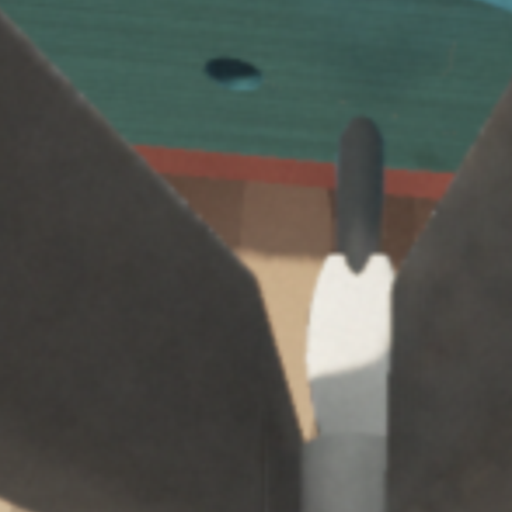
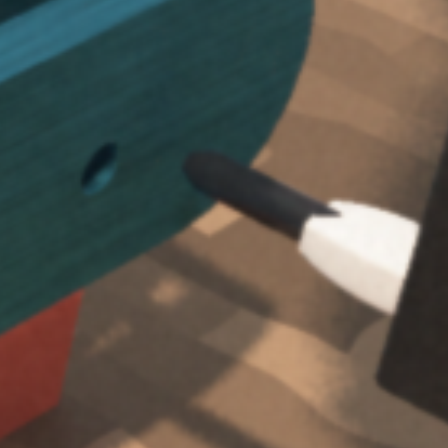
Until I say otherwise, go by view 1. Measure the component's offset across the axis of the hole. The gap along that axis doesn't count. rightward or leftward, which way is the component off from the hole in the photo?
rightward
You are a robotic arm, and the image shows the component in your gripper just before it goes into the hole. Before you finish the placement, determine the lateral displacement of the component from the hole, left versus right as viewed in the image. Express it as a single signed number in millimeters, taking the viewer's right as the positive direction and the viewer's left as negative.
+10.8 mm
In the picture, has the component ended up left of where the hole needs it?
No
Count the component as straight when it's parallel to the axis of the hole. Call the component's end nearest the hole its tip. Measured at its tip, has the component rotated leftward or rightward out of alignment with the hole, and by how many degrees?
Leftward, 5.8°
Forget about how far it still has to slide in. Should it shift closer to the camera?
Yes
